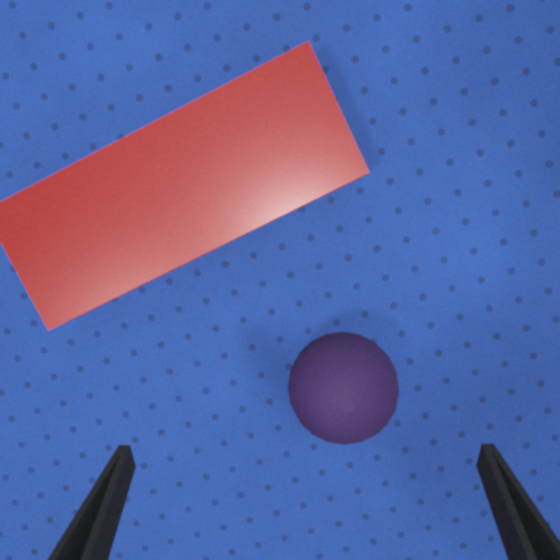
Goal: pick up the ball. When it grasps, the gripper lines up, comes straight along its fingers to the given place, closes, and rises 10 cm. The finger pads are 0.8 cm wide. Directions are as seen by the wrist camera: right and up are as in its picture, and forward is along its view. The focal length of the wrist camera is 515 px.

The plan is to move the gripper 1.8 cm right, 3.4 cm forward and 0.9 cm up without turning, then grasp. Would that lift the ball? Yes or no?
No

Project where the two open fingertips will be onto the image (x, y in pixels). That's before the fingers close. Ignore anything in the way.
[218, 391] and [493, 389]

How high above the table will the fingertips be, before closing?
3.5 cm

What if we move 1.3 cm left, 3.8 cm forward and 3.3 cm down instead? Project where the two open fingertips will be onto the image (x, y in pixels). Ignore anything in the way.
[125, 518] and [392, 518]

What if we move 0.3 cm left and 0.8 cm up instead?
[121, 422] and [467, 420]

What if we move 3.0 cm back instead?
[89, 507] and [539, 508]

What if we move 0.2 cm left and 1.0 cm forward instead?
[136, 443] and [457, 442]

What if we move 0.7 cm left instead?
[105, 455] and [450, 454]
